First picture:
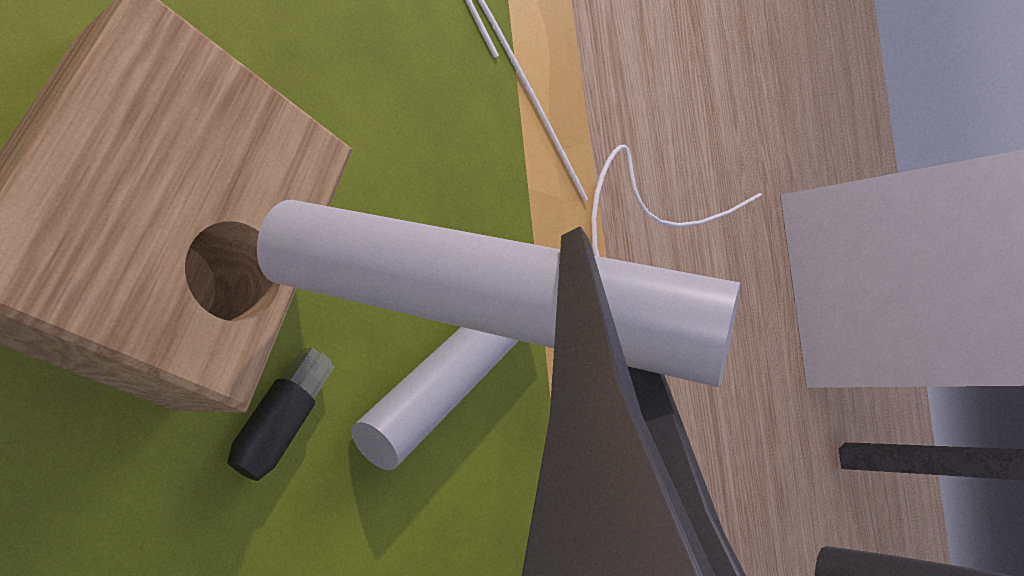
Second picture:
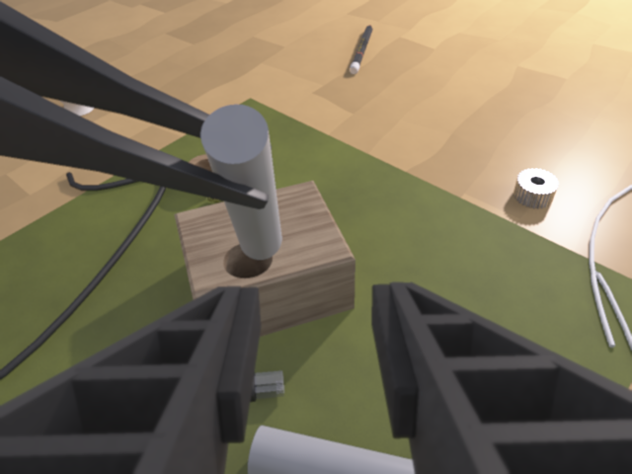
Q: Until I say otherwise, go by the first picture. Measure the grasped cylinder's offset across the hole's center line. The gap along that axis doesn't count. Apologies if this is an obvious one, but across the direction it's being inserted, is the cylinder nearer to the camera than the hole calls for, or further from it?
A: further
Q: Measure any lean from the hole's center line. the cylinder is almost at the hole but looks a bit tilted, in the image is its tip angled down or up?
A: its tip is angled up.
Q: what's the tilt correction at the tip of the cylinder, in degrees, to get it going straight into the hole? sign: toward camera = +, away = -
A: -16°
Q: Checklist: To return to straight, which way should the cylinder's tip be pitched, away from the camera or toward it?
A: The tip should be pitched 16° away from the camera.
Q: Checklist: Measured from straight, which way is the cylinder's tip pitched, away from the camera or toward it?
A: The tip is pitched 16° toward the camera.
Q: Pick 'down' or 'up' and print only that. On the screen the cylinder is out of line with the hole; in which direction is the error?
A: up
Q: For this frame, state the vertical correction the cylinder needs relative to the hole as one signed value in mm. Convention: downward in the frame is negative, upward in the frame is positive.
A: -4.3 mm
